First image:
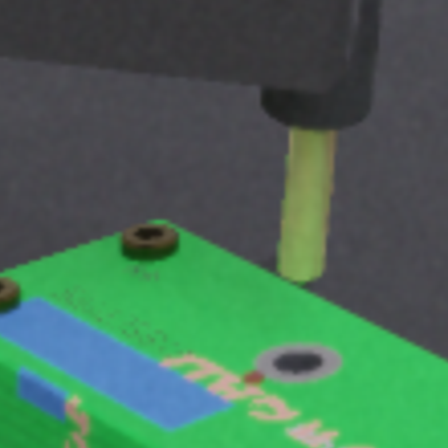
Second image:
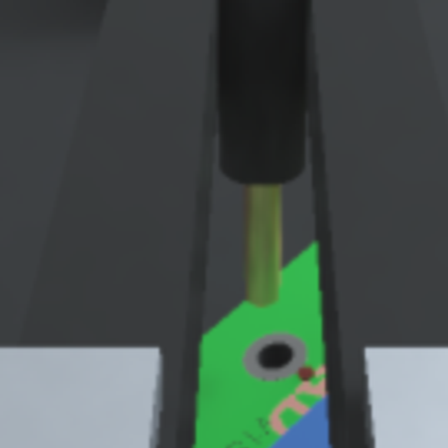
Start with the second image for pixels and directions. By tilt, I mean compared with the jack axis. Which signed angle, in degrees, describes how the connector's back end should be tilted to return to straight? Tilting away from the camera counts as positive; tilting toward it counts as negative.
-4.4°
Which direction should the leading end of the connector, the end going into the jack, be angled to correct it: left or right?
right
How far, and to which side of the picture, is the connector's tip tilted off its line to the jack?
10.3° to the left
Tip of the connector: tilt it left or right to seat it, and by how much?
Right by 10.3°
